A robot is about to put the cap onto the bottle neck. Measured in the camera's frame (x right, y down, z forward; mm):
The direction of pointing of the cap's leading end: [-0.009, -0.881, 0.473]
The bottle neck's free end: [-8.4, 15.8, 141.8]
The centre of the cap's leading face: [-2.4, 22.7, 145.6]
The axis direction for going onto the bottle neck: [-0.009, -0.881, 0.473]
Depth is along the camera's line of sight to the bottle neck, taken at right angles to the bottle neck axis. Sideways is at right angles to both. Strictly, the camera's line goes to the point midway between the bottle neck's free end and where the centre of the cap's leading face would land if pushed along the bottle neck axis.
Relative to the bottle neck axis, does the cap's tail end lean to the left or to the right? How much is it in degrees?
0°
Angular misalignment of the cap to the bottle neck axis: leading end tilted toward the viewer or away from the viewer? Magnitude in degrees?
0°
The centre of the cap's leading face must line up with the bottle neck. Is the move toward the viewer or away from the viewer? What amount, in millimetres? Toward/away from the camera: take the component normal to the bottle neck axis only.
Toward, 6.4 mm
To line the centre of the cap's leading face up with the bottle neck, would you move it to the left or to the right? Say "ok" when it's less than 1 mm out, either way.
Left
